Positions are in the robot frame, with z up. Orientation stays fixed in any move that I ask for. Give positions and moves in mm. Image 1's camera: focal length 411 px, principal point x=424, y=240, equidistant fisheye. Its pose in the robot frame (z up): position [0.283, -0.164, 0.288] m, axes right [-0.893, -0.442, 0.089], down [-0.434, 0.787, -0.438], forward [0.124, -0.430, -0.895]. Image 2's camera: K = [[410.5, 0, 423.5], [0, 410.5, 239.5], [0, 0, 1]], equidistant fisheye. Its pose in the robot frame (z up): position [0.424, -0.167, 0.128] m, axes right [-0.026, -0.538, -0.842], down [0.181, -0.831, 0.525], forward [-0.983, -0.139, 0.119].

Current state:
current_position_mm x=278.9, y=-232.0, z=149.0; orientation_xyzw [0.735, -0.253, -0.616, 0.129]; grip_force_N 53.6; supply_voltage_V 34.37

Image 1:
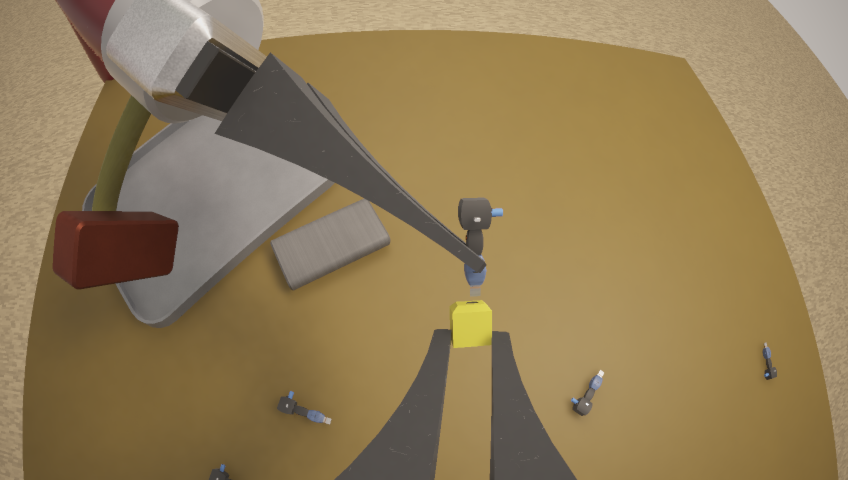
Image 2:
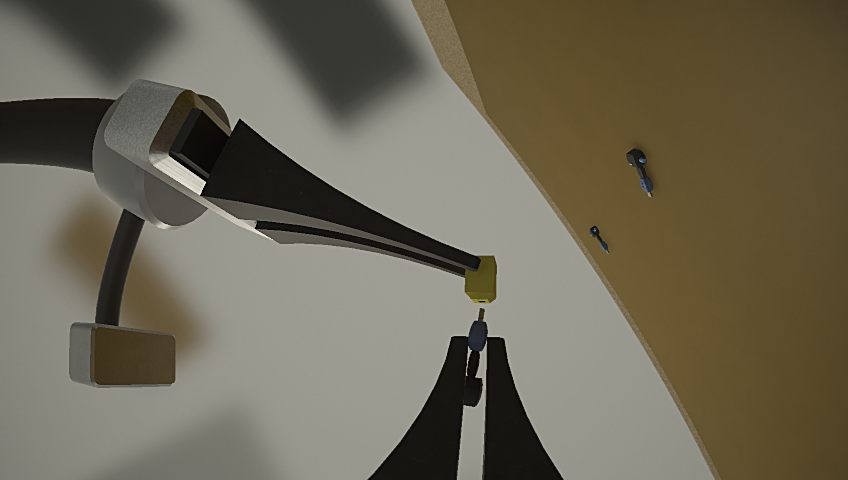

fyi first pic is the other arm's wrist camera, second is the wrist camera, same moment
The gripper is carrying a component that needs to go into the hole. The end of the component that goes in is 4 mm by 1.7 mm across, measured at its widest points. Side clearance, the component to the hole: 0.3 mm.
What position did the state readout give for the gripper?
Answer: x=278.9, y=-232.0, z=149.0

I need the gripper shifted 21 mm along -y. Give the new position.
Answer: x=278.9, y=-253.0, z=149.0
